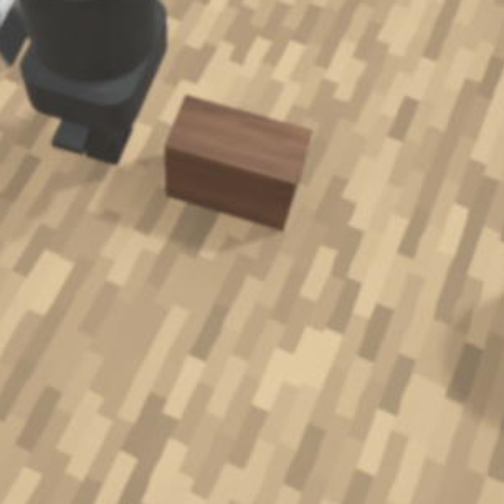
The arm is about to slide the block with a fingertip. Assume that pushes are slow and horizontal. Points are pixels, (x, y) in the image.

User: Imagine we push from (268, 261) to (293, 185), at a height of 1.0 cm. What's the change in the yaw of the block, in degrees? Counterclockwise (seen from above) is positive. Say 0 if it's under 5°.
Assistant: 55
